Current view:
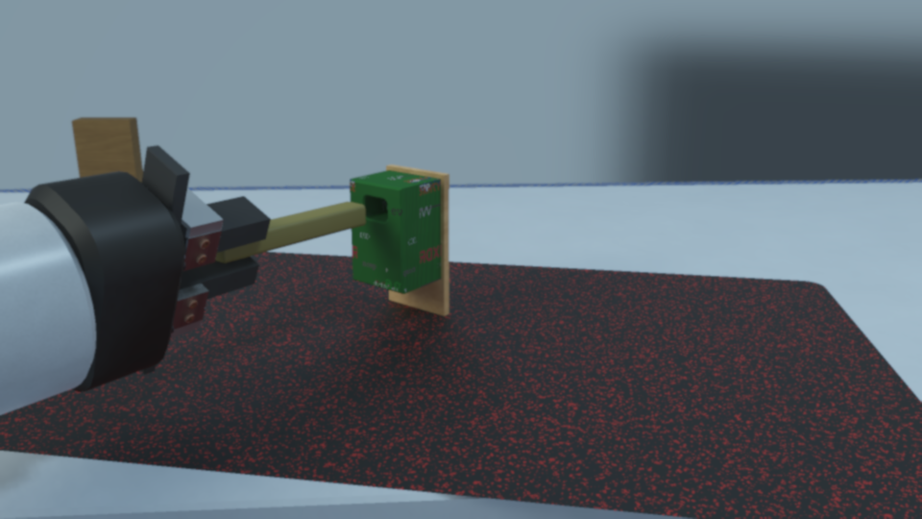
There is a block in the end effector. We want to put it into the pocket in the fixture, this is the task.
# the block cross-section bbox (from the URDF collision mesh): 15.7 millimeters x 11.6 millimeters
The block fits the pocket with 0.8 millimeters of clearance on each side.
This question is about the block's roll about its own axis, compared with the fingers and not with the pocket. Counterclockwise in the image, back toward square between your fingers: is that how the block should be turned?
No
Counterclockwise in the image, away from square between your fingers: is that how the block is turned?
Yes
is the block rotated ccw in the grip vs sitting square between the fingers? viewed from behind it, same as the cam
yes
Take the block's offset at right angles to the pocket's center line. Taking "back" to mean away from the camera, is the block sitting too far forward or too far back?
too far back
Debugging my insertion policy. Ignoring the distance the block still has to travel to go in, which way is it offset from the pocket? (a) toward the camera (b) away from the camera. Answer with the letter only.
b
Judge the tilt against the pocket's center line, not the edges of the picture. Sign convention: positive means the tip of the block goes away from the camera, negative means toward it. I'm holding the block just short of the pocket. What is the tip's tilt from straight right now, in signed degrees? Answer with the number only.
-2
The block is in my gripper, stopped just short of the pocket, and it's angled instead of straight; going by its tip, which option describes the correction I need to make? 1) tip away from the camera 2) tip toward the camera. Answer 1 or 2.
1
